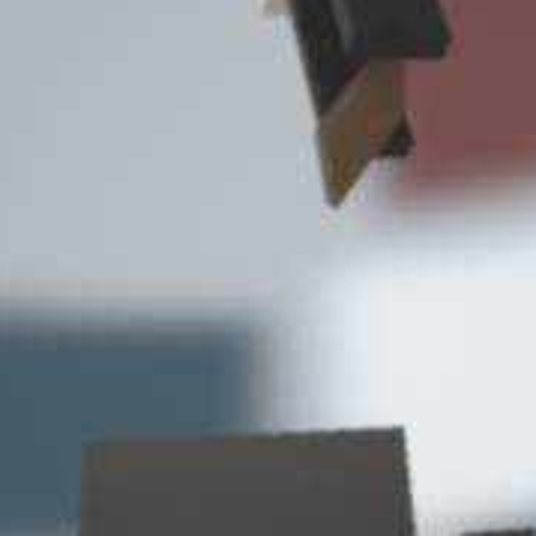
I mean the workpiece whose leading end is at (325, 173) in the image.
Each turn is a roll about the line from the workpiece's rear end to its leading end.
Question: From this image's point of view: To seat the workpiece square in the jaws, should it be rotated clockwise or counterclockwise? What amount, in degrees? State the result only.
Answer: 12.7° clockwise

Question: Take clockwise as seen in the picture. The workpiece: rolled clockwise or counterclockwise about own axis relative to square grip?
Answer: Counterclockwise

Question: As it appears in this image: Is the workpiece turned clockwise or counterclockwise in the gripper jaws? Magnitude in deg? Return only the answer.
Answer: 12.7° counterclockwise
